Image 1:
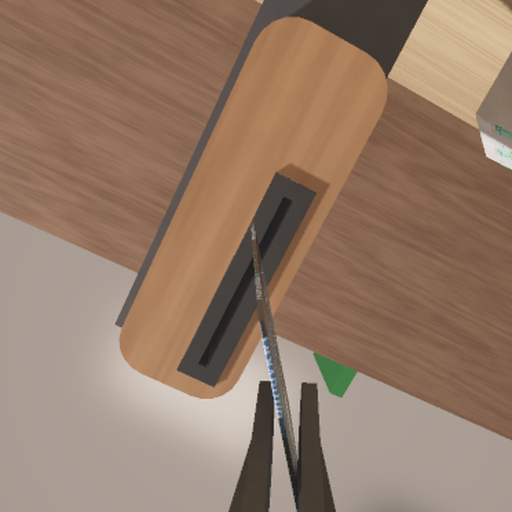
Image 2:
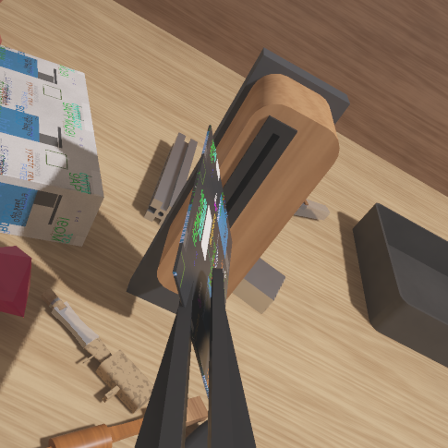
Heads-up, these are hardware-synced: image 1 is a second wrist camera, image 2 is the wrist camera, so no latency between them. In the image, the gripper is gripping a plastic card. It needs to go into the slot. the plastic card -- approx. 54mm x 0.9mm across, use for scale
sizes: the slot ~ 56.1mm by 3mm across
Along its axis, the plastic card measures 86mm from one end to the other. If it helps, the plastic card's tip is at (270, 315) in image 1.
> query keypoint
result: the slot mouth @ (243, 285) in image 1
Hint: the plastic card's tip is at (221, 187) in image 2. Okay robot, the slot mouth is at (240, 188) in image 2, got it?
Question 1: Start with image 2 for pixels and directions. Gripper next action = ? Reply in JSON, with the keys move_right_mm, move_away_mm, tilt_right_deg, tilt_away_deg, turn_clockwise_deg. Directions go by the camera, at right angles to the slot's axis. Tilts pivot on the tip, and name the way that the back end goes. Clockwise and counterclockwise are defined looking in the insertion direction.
{"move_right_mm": 7.8, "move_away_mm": 5.4, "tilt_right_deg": 0, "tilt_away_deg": 0, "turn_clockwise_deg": 38}

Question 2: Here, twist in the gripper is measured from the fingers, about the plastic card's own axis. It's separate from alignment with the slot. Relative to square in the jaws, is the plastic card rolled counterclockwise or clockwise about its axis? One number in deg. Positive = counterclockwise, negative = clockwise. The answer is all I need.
12

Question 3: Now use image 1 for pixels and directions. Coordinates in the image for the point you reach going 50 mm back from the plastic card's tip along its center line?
(279, 385)

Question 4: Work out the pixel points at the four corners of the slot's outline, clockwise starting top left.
(283, 196), (293, 201), (207, 368), (198, 363)

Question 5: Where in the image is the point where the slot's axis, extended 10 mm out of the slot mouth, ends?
(244, 295)

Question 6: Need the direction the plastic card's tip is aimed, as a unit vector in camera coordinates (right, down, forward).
[-0.02, -0.35, 0.94]

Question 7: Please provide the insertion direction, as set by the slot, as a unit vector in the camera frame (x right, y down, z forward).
[-0.02, -0.35, 0.94]

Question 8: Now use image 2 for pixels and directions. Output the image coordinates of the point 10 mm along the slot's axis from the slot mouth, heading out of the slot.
(239, 201)

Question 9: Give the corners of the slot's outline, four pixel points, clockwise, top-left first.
(273, 132), (280, 136), (212, 236), (206, 233)

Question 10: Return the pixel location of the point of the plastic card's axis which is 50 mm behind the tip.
(209, 265)

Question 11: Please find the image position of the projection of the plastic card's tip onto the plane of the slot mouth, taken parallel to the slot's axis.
(223, 175)

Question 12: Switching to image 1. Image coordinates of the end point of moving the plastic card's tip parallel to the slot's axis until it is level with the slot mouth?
(269, 305)
